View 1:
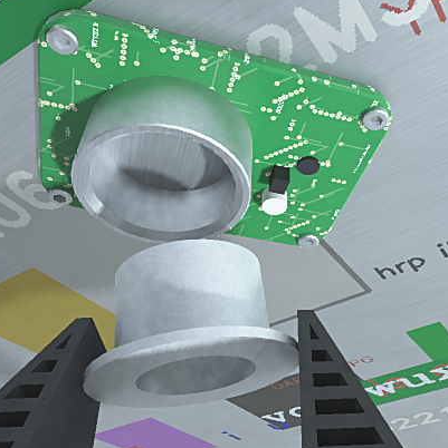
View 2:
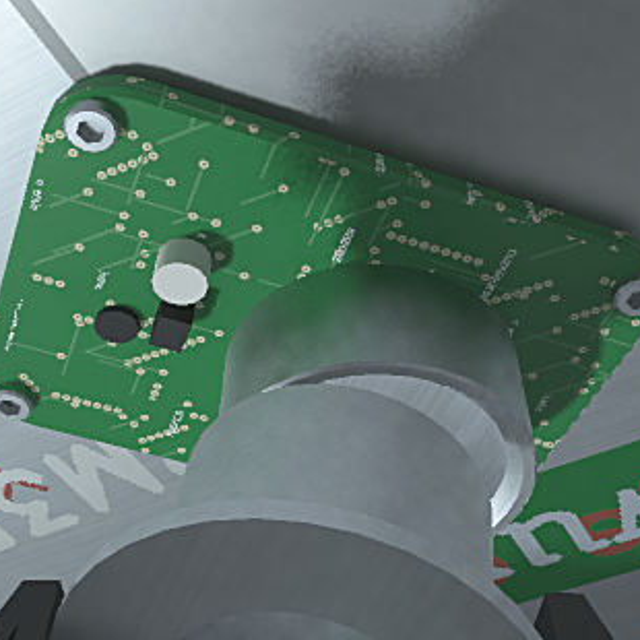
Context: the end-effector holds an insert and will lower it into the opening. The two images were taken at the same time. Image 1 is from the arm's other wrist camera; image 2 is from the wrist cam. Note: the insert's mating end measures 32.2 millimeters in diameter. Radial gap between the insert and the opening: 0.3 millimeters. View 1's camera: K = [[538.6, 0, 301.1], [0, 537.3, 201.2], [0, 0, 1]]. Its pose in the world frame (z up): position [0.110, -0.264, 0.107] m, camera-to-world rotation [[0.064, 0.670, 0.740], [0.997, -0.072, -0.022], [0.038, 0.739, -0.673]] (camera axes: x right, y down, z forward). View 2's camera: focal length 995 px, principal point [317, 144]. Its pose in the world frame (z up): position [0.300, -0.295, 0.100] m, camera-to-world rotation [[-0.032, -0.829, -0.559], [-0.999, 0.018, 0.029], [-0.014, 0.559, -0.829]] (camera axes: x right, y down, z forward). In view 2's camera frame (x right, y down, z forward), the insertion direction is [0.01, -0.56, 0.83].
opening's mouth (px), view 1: [163, 192]
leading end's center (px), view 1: [189, 275]
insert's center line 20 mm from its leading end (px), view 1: [196, 361]
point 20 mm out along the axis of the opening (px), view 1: [149, 263]
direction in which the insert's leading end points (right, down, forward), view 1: [-0.18, -0.82, 0.54]
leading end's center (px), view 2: [335, 509]
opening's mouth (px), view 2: [375, 477]
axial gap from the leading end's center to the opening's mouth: 14.1 mm
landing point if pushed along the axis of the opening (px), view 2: [335, 404]
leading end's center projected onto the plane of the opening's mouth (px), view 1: [195, 227]
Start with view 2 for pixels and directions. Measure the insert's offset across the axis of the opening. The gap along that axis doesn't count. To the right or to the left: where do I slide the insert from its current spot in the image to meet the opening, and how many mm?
To the right, 4.5 mm
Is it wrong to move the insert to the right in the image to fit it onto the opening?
No
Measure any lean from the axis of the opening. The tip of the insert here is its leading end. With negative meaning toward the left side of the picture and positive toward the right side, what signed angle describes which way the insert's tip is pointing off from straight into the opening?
+8°
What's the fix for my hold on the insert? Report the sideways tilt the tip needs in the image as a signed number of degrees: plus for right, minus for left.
-8°
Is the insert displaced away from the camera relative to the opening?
No
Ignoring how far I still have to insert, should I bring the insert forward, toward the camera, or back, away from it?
I should bring it back.
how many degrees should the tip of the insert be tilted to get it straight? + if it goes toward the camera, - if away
+10°
